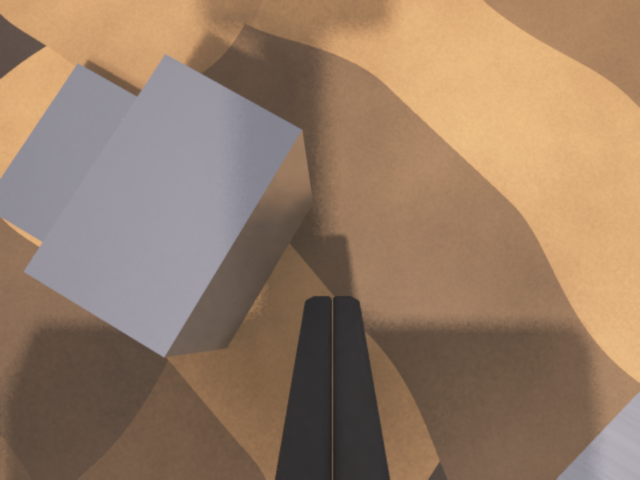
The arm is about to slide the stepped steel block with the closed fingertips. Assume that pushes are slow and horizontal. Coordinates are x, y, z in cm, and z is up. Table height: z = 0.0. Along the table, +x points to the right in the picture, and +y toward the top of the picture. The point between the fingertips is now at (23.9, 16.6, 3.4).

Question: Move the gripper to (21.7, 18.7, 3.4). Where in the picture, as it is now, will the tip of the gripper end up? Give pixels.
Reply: (223, 205)

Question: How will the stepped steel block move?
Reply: It slides, and turns counterclockwise by about 10° (seen from above).
